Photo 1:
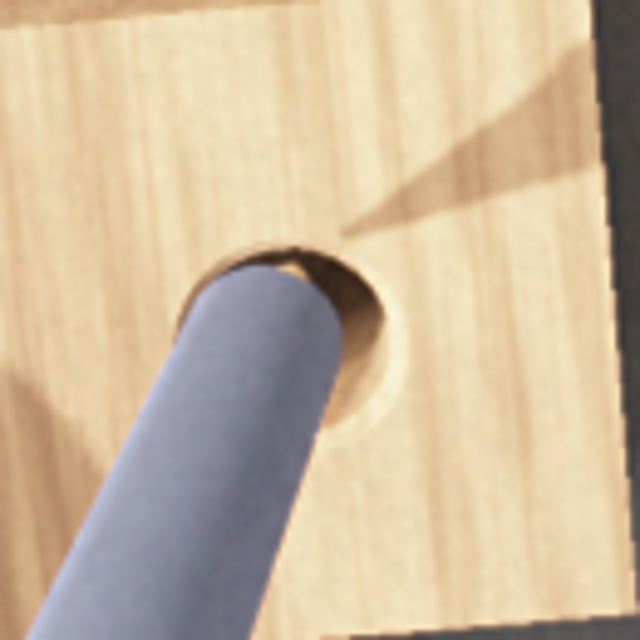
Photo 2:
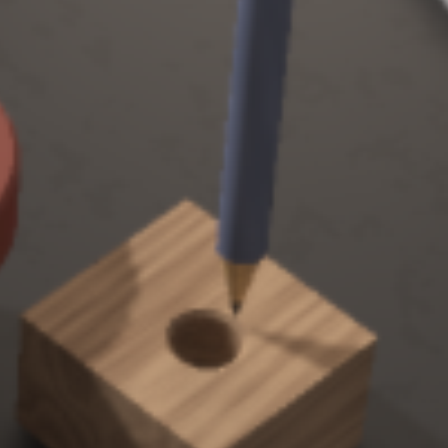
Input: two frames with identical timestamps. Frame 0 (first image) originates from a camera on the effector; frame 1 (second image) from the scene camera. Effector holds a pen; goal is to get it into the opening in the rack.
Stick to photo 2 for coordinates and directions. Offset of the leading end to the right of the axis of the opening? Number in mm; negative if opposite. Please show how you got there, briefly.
Leading end at (235, 313), opening at (206, 339)
Gap along the axis ≈ 2.1 mm
Pushed straight in, it lands at (234, 323)
Its miss has a component of 26.2 px to the right
Scale that way ≈ 6.98 px/mm
Offset = 26.2 / 6.98 = 3.8 mm
Answer: +3.8
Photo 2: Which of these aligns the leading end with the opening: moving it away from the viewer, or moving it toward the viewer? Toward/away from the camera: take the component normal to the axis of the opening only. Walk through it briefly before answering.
Photo 2: leading end at (235, 313), opening at (206, 339)
Photo 1: leading end at (294, 270), opening at (291, 348)
Let g be the gap along the axis, d the offset away from photo 2's camera, and s the offset to the right in photo 2
s ≈ 3.7 mm
In photo 2 it looks 4.0 mm out along the axis: 0.68 g + 0.73 d = 4.0
In photo 1 it looks -3.8 mm out along the axis: 0.42 g - 0.65 d - 0.64 s = -3.8
Solving: g = 2.1 mm, d = 3.5 mm
Answer: Toward
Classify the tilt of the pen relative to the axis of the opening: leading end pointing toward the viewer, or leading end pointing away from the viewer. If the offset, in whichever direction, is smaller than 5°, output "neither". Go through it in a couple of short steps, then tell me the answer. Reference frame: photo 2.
If it were straight, the pen would be seen about 44° from end-on
It's seen about 53° from end-on
Its rear end leans 53 - 44 = 9° away from the viewer, so its leading end points toward the viewer
Answer: Toward
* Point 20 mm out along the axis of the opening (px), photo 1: (291, 543)
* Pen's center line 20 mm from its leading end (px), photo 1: (238, 406)
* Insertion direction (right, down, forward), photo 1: [0.01, -0.21, 0.98]
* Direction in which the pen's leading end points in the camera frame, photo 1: [0.14, -0.10, 0.99]
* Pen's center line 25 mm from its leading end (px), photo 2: (249, 170)
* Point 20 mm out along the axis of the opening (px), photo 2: (216, 241)
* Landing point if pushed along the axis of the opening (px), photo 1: (294, 253)
